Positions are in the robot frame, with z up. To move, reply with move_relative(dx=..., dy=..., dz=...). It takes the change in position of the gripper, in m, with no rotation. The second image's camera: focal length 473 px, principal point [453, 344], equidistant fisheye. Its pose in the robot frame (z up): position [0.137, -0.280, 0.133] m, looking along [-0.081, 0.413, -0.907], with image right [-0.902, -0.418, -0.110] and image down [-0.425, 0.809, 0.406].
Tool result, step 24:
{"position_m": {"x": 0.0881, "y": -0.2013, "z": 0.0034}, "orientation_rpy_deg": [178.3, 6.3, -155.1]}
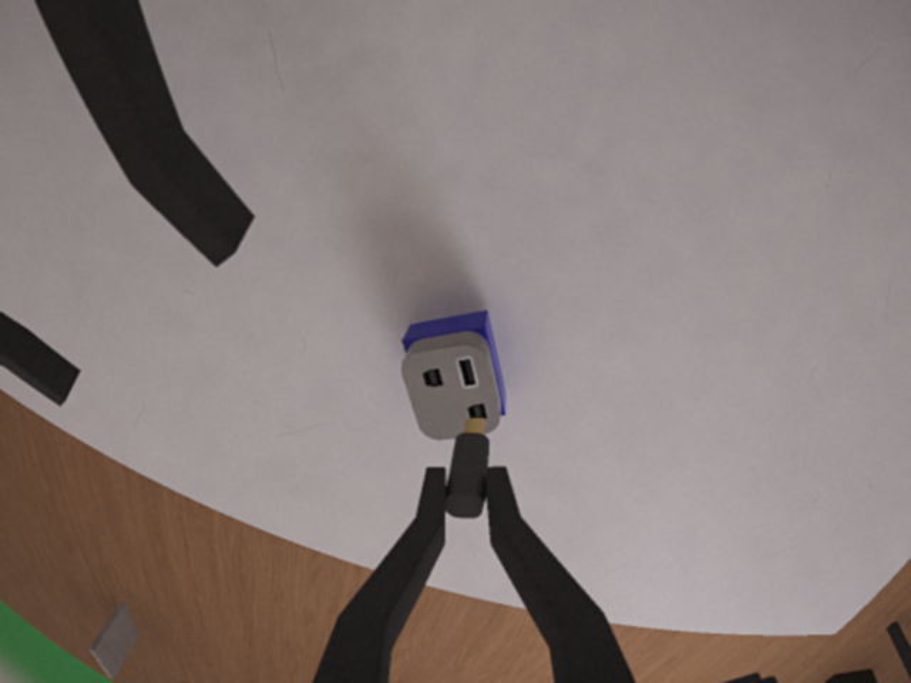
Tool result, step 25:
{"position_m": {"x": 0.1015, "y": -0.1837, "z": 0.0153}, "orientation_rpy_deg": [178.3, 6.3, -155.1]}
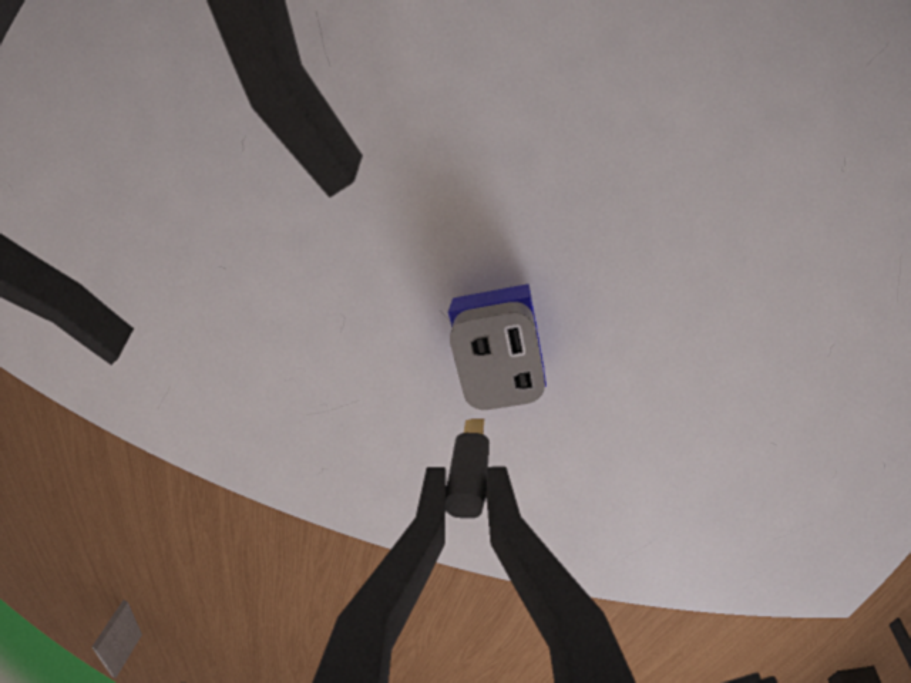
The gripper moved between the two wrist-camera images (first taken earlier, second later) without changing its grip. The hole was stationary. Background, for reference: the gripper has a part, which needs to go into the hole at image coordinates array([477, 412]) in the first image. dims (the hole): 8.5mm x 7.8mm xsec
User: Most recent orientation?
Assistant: [178.3, 6.3, -155.1]

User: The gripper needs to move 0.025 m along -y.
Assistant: move_relative(dx=0.0000, dy=-0.0250, dz=0.0000)
